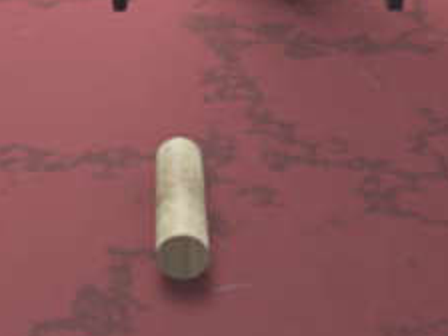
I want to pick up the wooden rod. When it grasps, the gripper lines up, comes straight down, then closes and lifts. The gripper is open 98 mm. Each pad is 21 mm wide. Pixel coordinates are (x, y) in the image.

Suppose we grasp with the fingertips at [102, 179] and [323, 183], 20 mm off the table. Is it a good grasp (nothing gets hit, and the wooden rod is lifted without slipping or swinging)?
No.
